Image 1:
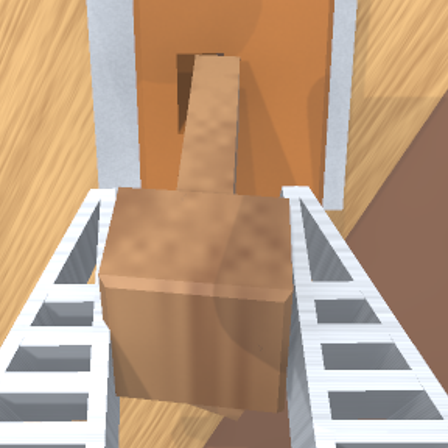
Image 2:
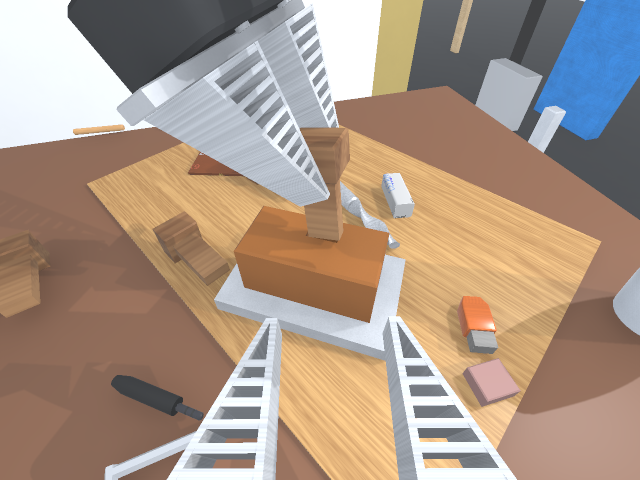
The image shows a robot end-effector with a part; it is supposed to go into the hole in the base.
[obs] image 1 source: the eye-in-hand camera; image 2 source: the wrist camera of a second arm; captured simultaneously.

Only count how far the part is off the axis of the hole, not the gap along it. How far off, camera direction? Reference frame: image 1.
2.0 mm too close to the camera.
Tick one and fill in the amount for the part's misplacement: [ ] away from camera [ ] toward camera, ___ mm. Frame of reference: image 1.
Toward camera, 2.0 mm
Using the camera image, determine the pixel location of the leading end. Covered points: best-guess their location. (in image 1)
x=217, y=92
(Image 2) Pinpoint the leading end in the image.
x=326, y=233
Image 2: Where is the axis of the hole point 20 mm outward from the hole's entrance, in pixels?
x=323, y=206
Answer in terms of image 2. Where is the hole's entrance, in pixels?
x=323, y=233
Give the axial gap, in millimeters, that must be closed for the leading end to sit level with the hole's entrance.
3.5 mm
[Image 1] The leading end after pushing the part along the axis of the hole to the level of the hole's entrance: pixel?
x=216, y=83
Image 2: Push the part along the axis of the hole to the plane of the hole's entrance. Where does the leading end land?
x=326, y=238
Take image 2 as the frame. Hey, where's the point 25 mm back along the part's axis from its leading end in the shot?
x=321, y=193
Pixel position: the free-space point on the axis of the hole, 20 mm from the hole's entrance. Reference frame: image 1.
x=205, y=152
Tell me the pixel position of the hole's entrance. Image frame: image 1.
x=200, y=94
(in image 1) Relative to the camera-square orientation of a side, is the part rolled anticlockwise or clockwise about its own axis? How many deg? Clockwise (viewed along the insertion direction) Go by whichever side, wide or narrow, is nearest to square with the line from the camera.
Anticlockwise, 4 degrees
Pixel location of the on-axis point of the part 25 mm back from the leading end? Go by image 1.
x=209, y=187
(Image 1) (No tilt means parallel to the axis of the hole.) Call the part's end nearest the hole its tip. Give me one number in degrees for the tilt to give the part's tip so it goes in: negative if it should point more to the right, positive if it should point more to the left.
+7°
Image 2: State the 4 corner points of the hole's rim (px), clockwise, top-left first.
x=310, y=224, x=341, y=231, x=337, y=243, x=305, y=235
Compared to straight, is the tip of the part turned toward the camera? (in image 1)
Yes
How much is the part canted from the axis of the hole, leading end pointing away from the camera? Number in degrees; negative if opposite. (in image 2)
-9
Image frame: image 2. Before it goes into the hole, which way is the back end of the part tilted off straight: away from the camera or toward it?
The back end is tilted 9° away from the camera.
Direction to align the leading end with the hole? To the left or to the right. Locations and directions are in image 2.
Left
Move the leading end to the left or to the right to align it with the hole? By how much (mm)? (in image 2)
Left, 1.3 mm
